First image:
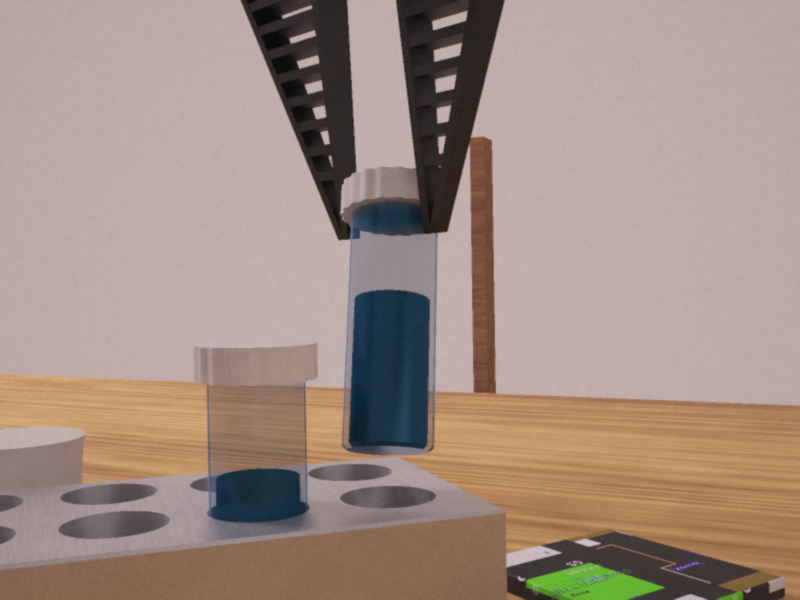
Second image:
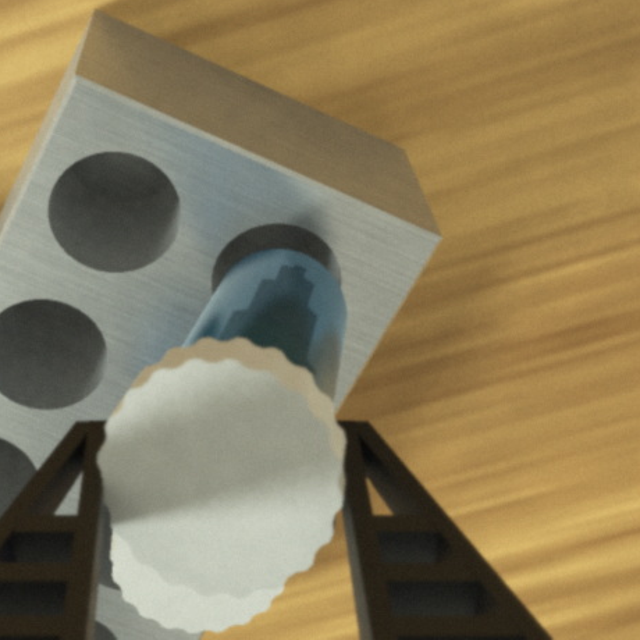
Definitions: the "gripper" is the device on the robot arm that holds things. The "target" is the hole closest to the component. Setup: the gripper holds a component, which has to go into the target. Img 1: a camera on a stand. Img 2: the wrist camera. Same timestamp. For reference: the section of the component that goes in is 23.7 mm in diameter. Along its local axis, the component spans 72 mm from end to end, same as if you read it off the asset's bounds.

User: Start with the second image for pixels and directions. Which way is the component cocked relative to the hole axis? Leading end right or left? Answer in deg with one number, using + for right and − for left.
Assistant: 8

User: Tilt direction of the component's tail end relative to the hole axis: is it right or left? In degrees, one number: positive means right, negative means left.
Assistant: -8

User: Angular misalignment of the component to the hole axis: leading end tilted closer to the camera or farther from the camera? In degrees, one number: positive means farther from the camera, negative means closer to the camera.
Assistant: 15

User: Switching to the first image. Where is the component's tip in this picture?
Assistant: [387, 451]

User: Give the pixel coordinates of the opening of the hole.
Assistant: [388, 496]

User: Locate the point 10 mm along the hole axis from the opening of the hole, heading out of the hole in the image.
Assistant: [387, 457]

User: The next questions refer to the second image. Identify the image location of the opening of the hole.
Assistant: [276, 282]

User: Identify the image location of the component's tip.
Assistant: [280, 313]

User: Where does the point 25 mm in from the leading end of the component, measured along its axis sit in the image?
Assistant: [264, 356]

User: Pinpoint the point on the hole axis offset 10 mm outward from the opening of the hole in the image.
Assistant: [279, 309]

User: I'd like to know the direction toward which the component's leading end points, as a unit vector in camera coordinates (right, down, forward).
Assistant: [0.17, -0.10, 0.98]

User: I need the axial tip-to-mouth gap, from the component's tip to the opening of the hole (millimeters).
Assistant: 11.6

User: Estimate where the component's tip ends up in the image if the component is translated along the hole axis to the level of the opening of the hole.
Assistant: [276, 281]

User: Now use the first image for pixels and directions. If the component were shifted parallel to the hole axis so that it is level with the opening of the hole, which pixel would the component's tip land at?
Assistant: [388, 496]
